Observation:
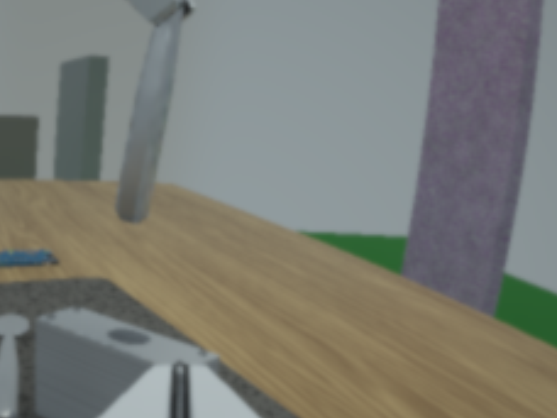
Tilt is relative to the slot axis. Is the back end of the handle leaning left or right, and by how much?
Right, 6°
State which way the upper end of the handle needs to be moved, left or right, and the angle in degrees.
Left, 6 degrees
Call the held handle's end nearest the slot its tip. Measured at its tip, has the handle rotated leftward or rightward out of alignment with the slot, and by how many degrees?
Leftward, 6°
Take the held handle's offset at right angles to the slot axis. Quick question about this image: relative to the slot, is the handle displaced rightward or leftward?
It's displaced leftward.
